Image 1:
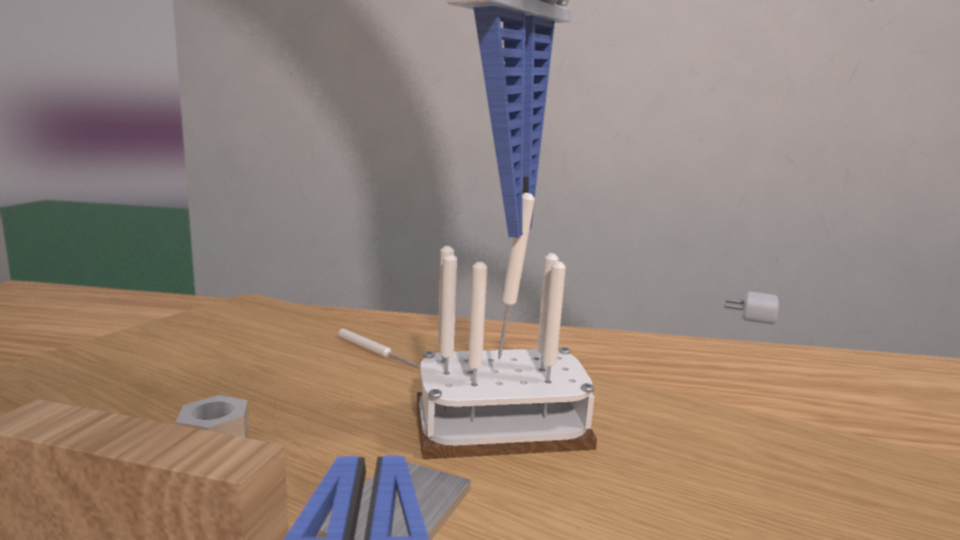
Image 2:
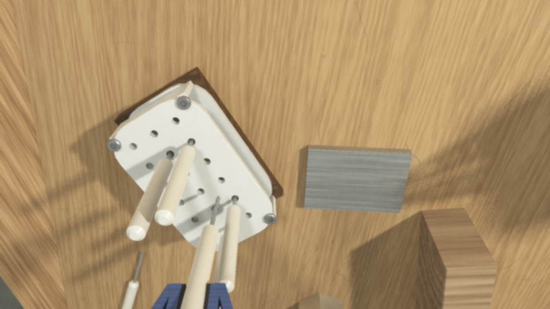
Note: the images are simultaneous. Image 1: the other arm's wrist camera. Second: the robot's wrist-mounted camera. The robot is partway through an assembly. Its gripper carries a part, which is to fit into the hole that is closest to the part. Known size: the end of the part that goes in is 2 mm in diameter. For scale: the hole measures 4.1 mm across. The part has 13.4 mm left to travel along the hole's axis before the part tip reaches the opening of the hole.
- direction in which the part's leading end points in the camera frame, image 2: [-0.01, -0.36, 0.93]
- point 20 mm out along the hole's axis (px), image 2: (217, 201)
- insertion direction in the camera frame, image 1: [-0.05, 0.95, 0.31]
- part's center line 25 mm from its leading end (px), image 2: (212, 220)
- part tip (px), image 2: (218, 195)
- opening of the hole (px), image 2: (221, 180)
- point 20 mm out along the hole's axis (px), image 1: (501, 349)
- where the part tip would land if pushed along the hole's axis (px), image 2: (221, 182)
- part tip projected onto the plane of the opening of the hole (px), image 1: (497, 383)
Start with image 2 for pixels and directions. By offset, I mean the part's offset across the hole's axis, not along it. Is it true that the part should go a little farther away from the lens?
No
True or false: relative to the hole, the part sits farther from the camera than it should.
True
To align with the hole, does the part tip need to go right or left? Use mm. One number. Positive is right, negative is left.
0
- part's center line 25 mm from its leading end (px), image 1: (506, 317)
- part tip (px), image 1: (498, 360)
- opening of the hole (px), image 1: (499, 383)
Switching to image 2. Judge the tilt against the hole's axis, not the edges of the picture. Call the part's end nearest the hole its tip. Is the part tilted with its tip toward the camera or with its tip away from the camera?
It's tilted 6° with its tip away from the camera.
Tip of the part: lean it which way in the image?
Left
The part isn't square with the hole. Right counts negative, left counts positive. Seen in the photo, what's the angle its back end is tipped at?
2°
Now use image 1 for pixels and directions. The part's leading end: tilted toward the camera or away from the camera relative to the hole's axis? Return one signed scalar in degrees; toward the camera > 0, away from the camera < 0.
-1
